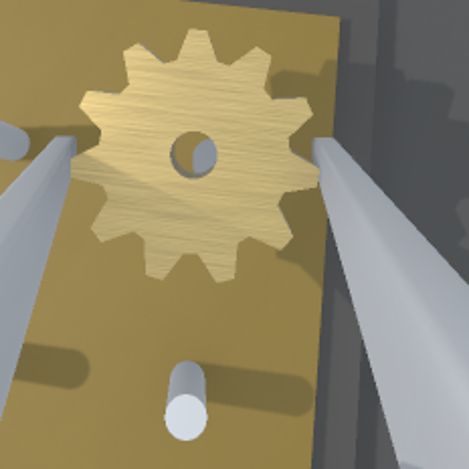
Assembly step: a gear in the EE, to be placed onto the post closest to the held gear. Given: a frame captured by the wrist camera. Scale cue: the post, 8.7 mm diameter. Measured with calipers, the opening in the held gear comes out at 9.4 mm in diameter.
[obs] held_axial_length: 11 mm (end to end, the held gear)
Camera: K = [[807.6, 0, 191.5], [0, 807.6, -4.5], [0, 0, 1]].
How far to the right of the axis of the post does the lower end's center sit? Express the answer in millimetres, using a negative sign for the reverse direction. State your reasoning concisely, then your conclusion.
Lower end at (196, 150), post at (212, 158)
Gap along the axis ≈ 8.4 mm
Pushed straight on, it lands at (196, 152)
Its miss has a component of 15.8 px to the left
Scale that way ≈ 4.48 px/mm
Offset = 15.8 / 4.48 = 3.5 mm
So: -3.5

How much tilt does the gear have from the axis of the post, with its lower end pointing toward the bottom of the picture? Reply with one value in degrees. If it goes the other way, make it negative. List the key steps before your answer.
Lower end at (196, 150)
10 mm back along its center line: (194, 154)
If it were straight, that would be at (196, 147)
The difference has a component of 7.0 px toward the bottom of the picture
At about 5.06 px/mm, that's 7.0 / 5.06 = 1.4 mm
Its top leans asin(1.4 / 10) = 8° that way, so its lower end points toward the top of the picture
So: -8
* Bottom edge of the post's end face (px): (212, 178)
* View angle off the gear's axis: 5°
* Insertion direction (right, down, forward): [0.00, 0.25, 0.97]
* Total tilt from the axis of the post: 8°
